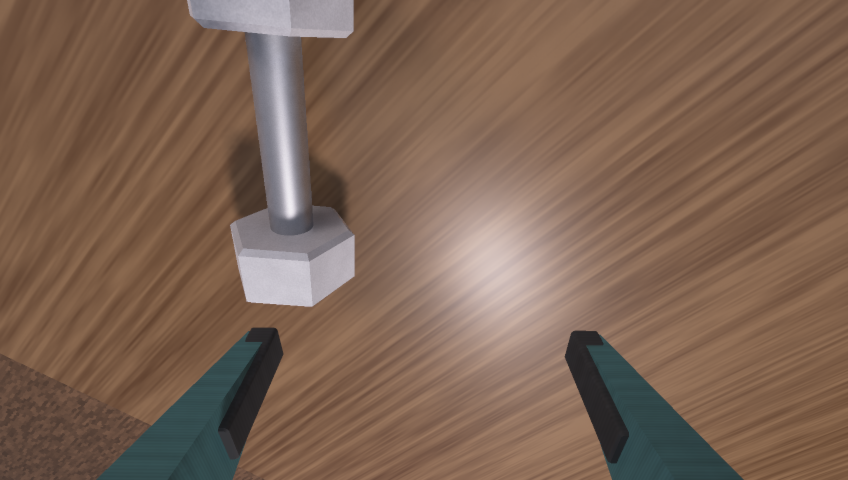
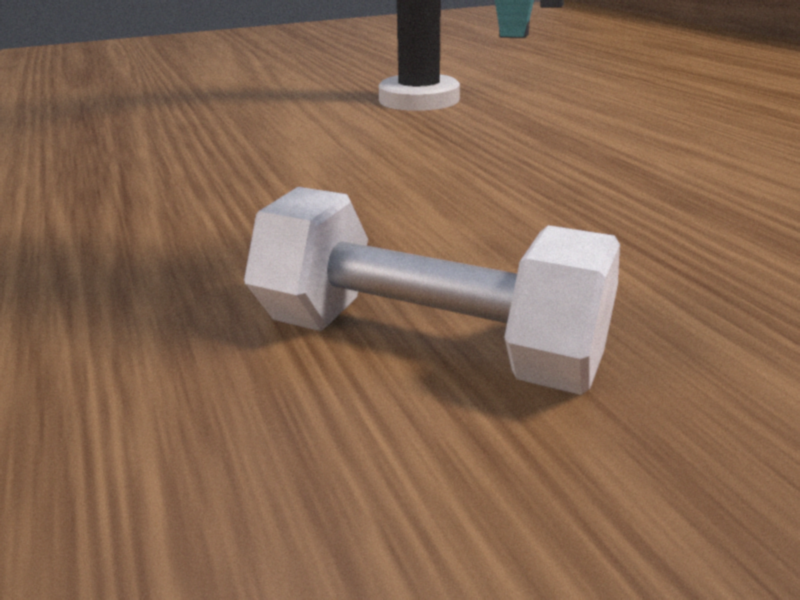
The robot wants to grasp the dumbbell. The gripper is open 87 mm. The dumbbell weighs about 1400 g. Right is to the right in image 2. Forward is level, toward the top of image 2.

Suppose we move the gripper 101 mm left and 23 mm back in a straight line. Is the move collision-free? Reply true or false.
true
